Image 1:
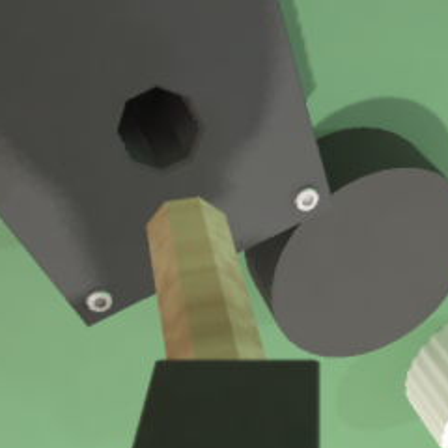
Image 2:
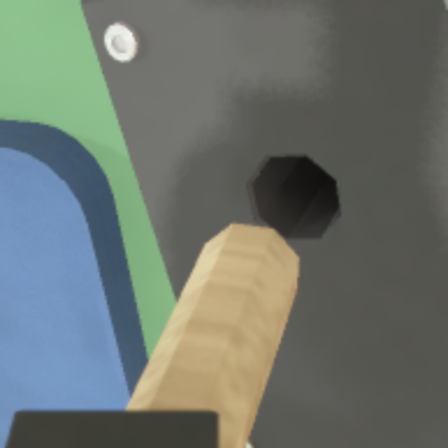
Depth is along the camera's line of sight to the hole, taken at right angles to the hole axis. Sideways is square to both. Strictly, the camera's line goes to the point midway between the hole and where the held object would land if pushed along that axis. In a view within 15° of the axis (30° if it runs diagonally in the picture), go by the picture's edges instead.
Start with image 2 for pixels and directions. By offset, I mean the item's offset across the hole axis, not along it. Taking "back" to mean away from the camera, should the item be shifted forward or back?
back

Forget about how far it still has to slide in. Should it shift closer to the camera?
No

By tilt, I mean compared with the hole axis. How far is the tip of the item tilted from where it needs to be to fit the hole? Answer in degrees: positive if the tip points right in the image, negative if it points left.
-7.0°

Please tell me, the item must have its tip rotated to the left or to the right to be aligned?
To the right.

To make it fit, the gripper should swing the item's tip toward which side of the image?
Right

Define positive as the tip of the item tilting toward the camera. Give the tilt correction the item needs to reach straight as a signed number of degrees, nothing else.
4.8

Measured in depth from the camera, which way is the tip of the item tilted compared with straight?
Away from the camera
